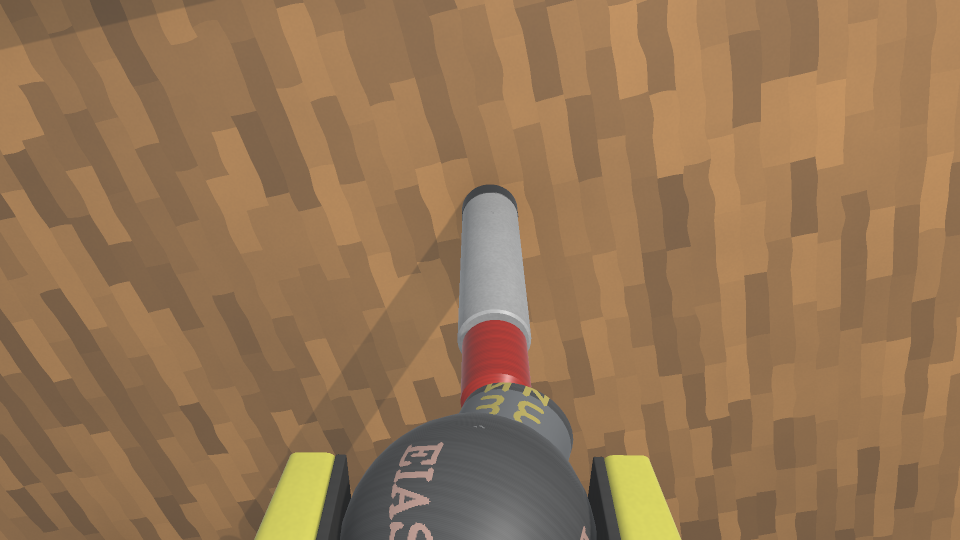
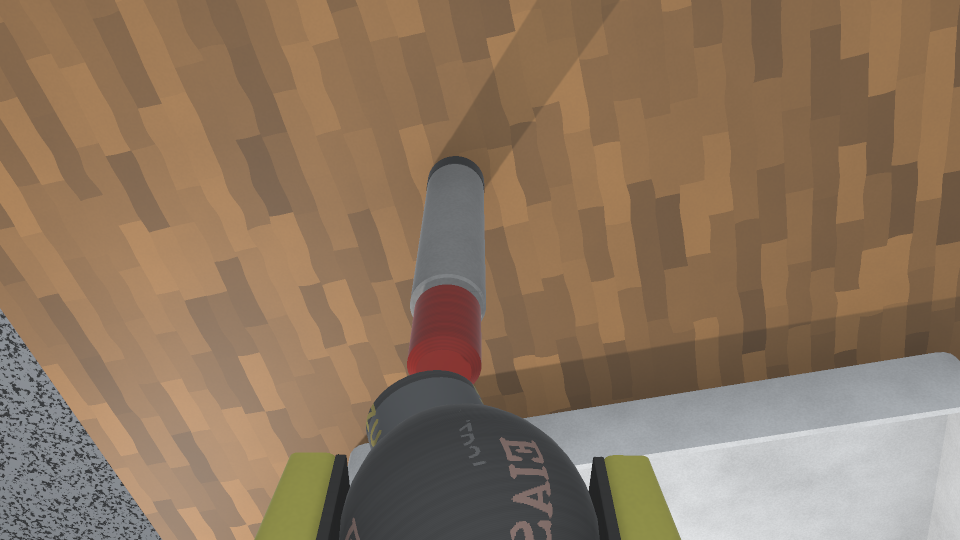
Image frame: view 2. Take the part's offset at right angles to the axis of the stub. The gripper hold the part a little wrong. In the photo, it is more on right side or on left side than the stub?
Left side
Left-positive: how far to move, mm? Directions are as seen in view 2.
-3.2 mm
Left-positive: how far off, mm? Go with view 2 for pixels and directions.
3.2 mm
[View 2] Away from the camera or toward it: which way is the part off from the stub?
away
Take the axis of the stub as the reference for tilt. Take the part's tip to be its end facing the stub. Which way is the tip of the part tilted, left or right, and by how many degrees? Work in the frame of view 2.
Left, 18.0 degrees
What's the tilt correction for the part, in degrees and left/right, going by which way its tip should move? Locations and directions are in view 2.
18.0° right
